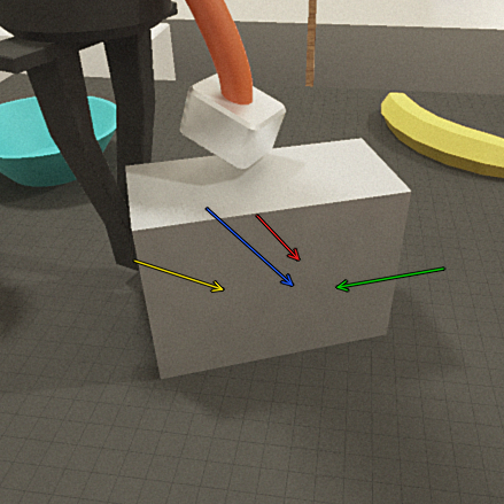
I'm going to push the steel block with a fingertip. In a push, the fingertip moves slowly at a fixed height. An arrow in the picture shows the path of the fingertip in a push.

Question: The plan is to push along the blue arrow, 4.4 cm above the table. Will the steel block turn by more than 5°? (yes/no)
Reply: yes
